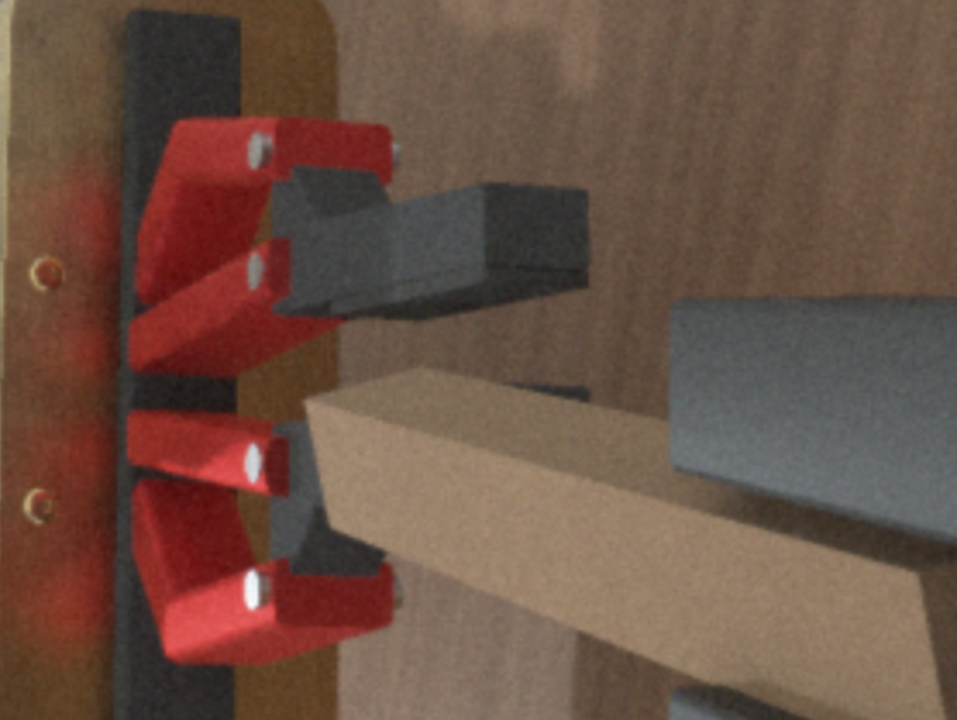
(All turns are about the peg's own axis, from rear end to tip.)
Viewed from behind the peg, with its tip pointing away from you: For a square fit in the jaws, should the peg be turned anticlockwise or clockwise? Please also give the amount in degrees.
12.4° clockwise

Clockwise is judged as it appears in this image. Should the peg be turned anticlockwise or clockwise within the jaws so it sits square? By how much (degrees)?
12.4° clockwise

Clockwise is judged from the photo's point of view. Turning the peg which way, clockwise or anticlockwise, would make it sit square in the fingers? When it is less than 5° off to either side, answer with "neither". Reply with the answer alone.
Clockwise

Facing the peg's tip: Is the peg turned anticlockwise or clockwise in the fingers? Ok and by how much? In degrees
12.4° clockwise
